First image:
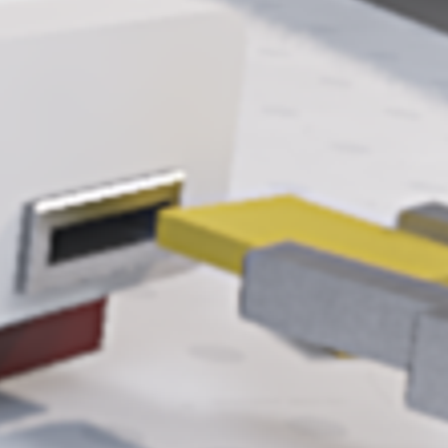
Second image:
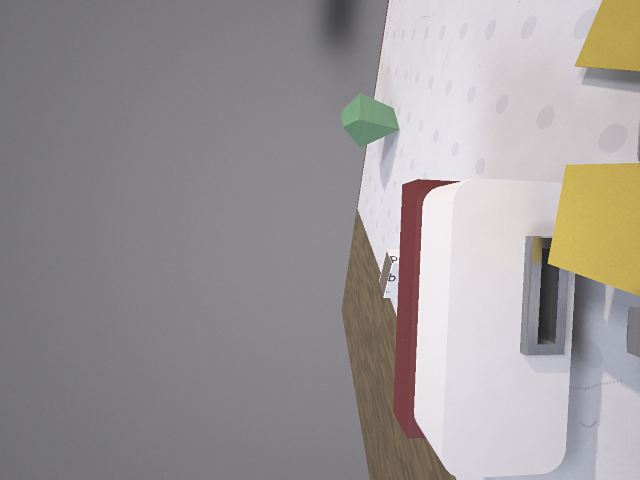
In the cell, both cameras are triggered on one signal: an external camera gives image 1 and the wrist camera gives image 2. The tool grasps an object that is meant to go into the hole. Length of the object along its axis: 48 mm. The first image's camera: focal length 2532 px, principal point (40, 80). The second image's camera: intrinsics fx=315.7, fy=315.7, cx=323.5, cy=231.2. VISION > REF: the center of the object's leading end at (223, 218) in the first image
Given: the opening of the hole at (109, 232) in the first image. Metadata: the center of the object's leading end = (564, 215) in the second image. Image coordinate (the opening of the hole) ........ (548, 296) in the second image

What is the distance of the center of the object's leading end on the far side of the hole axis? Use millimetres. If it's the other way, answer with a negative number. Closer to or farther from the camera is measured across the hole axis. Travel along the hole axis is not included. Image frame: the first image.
27.6
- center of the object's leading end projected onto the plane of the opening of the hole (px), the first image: (204, 213)
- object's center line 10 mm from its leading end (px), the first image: (264, 233)
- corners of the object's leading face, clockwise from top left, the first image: (159, 210), (288, 192), (283, 226), (154, 246)

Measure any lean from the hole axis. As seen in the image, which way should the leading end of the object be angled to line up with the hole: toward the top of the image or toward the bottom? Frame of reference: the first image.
bottom

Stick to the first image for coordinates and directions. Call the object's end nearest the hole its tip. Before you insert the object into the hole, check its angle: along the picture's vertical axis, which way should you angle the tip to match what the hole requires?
Down
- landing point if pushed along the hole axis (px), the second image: (554, 215)

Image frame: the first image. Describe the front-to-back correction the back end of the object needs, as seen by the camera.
Leaning away from the camera

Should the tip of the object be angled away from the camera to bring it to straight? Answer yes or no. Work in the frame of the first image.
no
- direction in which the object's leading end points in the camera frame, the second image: [-0.10, -0.18, 0.98]
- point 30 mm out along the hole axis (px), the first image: (257, 277)
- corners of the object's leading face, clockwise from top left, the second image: (565, 164), (582, 165), (563, 263), (547, 263)

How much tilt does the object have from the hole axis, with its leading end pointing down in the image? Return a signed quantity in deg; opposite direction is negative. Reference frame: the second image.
-8.9

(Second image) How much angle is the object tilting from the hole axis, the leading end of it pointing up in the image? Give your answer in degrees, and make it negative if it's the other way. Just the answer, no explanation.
8.9
